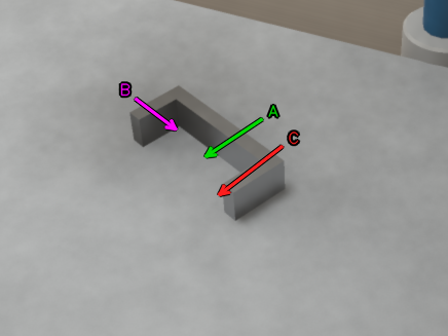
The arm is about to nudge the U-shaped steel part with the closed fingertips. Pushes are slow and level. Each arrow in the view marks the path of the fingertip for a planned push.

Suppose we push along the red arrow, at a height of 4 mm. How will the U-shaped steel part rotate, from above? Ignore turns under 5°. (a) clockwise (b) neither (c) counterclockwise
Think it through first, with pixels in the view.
The push goes from (281, 146) to (219, 194).
In the view, it goes mostly left.
The center of mass is at (214, 144). Projected to the push's height, it's at (215, 154).
The push's line passes below the center of mass.
Pushing left, below the center of mass, turns it clockwise.
Answer: a
